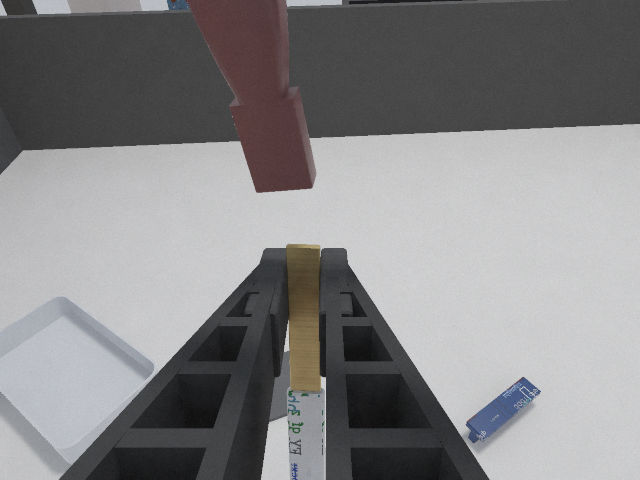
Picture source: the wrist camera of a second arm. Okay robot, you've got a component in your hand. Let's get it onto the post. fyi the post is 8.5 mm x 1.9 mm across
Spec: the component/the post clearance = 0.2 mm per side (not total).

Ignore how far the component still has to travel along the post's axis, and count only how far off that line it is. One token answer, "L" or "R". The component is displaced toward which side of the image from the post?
L

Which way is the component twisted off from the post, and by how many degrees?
Clockwise, 4.5°

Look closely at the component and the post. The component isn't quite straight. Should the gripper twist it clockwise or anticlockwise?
anticlockwise

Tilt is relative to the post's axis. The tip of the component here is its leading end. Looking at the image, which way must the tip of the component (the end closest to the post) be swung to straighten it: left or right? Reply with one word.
left

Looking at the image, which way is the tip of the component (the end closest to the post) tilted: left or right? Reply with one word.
right

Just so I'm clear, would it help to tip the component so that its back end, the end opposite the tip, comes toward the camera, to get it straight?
No

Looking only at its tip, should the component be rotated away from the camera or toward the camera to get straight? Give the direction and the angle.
Toward the camera, 16.1°
